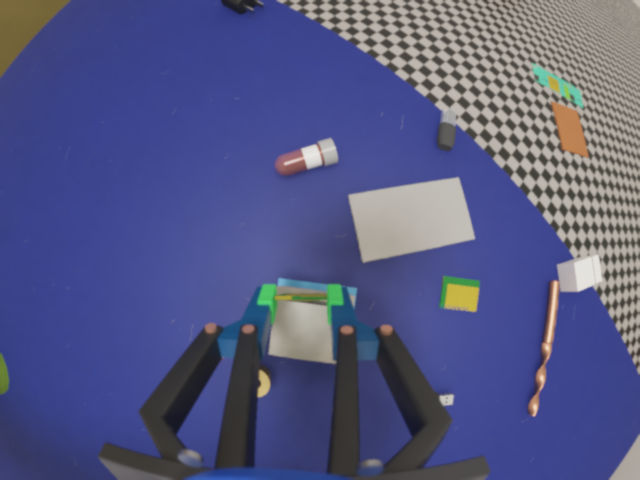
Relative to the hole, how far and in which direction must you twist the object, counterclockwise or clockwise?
Twist it 7° clockwise.
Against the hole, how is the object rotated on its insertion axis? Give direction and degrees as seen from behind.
Anticlockwise 7°
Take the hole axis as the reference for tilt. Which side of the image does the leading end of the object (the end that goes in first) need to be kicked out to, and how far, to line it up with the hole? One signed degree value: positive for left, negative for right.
2°
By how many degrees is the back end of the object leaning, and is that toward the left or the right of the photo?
2°, toward the left.
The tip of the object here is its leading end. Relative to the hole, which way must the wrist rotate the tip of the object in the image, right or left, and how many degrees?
Left, 2 degrees
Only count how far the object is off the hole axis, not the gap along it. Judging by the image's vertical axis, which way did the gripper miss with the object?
Up
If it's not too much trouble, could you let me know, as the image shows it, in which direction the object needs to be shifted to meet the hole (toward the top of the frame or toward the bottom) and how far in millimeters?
Toward the bottom of the frame, 4 mm
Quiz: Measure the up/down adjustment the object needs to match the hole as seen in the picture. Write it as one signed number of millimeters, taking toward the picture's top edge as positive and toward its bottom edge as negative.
-4 mm
